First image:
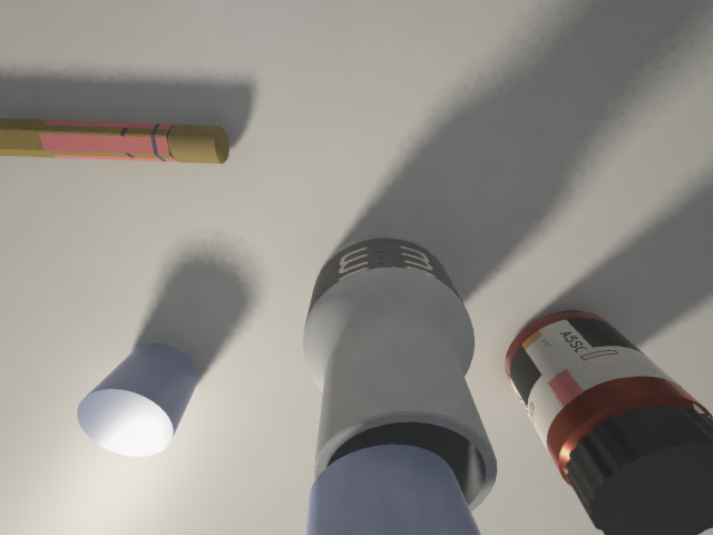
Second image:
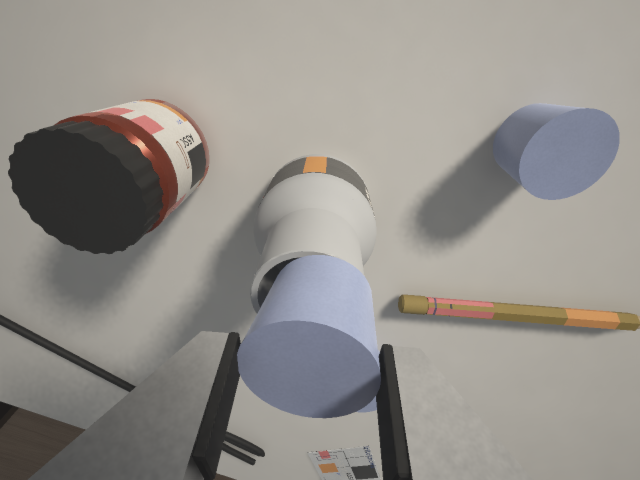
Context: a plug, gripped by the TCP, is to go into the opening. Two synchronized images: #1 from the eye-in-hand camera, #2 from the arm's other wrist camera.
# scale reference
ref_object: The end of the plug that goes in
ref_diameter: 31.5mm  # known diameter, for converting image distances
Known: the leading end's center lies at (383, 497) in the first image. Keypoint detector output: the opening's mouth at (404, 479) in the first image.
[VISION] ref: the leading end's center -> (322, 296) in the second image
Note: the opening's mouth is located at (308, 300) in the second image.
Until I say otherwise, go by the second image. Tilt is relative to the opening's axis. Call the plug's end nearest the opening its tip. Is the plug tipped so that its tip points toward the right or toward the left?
Its tip points toward the right.
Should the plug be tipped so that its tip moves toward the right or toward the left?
Its tip should move toward the left.
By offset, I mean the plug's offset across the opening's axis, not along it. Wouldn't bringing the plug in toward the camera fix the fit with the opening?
No
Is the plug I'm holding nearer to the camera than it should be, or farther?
It's nearer than it should be.
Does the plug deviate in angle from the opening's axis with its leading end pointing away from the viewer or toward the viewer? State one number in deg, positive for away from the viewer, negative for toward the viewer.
-1
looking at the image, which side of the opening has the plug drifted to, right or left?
right
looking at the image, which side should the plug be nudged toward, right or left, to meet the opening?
left
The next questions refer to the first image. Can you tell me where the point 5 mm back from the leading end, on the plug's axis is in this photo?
(387, 523)
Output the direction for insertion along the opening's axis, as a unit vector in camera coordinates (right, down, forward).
[0.01, -0.44, 0.90]
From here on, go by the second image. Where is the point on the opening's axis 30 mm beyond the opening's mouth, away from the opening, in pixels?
(300, 383)
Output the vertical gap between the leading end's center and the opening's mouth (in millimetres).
1.6
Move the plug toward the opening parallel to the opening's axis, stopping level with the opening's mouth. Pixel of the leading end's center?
(322, 293)
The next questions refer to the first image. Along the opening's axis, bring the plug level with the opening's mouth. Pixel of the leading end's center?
(382, 489)
